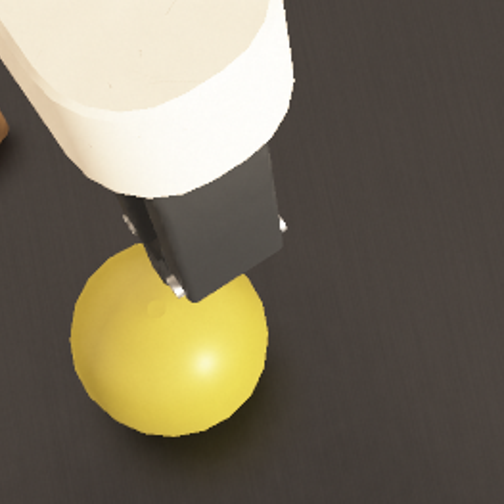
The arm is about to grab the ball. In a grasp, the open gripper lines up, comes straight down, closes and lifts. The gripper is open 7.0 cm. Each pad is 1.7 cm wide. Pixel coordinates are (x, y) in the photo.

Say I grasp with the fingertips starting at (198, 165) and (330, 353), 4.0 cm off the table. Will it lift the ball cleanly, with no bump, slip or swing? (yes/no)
no
